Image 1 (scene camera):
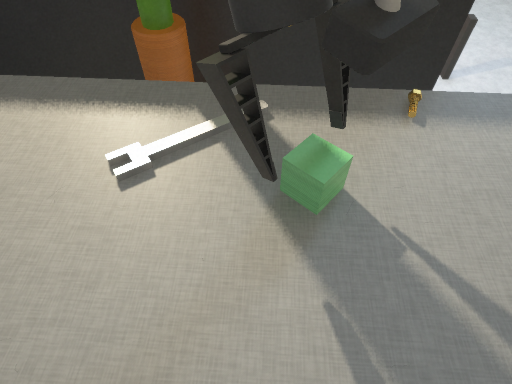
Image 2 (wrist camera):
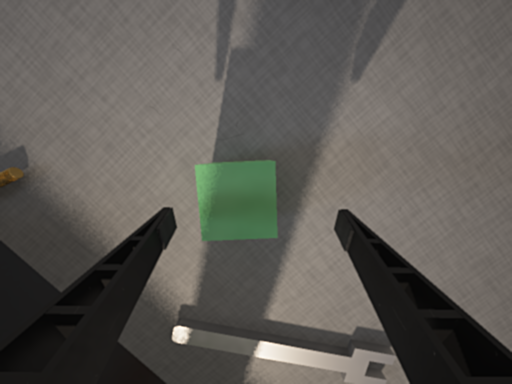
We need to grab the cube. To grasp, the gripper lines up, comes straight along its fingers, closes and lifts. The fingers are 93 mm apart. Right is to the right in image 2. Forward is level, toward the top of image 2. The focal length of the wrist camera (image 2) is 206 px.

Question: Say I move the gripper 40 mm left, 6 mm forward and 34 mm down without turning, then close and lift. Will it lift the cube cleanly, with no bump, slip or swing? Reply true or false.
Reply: false

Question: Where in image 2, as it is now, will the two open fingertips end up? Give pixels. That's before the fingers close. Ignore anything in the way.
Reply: (138, 196) and (264, 197)
